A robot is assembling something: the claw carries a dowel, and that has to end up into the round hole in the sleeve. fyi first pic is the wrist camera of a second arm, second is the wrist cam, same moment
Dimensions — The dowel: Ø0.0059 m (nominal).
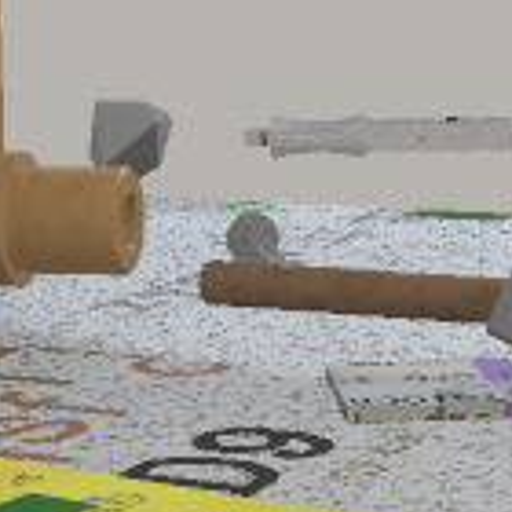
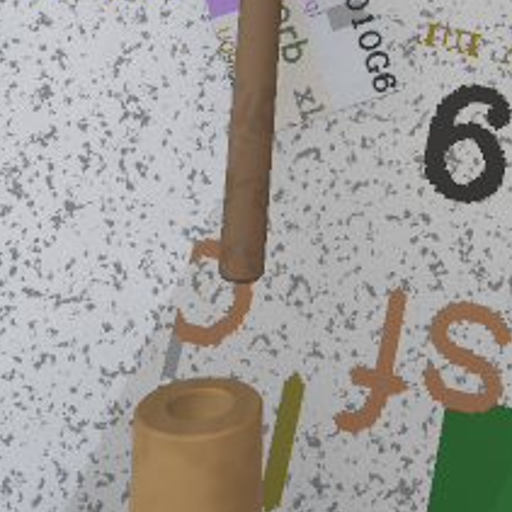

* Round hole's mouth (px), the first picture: [129, 221]
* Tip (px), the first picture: [204, 282]
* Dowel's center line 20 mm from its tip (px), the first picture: [352, 291]
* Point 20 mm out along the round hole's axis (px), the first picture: [275, 223]
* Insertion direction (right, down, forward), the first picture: [-0.96, 0.00, 0.27]
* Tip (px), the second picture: [240, 278]
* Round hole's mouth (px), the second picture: [199, 403]
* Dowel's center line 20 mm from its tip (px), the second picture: [252, 117]
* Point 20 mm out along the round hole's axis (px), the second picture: [205, 218]
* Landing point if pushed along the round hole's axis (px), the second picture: [238, 374]
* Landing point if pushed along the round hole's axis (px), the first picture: [123, 280]
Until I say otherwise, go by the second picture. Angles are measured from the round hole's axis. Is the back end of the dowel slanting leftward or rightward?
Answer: It slants rightward.
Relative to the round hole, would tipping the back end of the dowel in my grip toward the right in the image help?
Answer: No
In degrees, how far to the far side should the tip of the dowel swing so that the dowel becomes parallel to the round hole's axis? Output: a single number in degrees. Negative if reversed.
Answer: +1
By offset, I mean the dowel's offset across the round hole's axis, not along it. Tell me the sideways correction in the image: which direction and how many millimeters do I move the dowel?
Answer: Left, 4.5 mm
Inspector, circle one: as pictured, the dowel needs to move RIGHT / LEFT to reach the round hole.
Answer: Left
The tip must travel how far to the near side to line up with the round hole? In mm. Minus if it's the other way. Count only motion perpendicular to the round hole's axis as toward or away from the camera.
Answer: +6.8
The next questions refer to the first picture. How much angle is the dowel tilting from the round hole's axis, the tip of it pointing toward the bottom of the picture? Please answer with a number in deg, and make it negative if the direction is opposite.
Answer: -2
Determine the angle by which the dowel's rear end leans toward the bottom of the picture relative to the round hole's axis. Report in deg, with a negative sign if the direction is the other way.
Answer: +2
